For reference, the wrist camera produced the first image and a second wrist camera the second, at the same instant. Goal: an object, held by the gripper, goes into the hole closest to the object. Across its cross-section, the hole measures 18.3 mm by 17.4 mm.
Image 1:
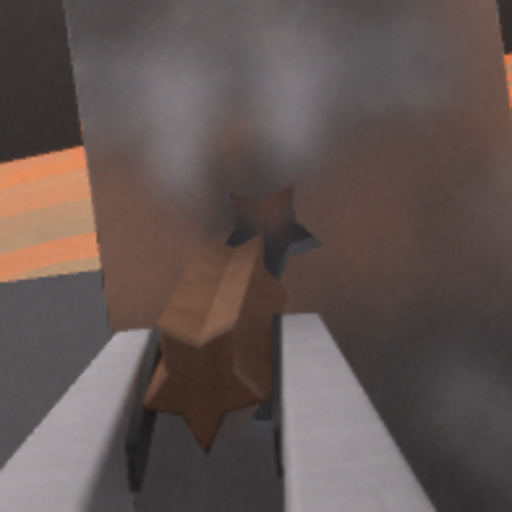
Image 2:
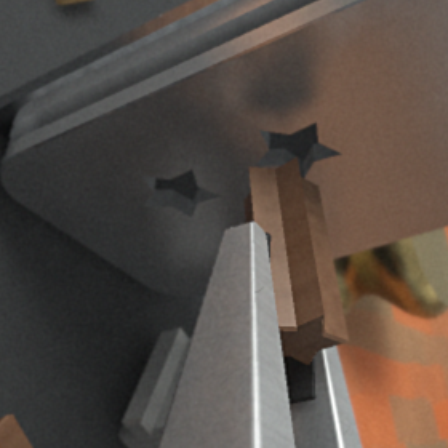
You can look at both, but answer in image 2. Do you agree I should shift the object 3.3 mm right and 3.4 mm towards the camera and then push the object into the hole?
No. That move goes the wrong way. Swing the object's tail end 6° left and 7° away from the camera, pivoting on its tip. Twist it 2° counterclockwise, as seen from its tail end. Shift the object 3.3 mm right and 3.4 mm away from the camera. Then guide it straight in.
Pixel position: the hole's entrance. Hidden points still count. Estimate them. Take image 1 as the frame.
(266, 234)
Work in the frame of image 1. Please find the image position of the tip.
(237, 276)
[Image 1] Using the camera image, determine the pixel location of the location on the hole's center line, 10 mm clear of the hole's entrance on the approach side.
(266, 262)
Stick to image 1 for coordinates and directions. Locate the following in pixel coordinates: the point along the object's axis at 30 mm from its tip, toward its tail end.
(207, 363)
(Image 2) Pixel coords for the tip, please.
(278, 182)
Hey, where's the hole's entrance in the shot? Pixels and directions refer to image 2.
(295, 151)
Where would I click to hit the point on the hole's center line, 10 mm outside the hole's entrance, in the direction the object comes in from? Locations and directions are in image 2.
(296, 191)
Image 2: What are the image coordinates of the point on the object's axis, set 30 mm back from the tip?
(297, 317)
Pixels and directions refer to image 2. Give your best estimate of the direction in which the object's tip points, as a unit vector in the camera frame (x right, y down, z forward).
[-0.09, -0.71, 0.70]
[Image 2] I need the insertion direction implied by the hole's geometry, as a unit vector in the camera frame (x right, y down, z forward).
[0.01, -0.80, 0.60]
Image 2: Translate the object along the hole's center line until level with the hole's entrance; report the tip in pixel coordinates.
(278, 140)
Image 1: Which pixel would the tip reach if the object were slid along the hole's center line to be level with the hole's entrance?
(239, 246)
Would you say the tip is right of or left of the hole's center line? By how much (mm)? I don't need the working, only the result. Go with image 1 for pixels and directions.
left, 4.3 mm
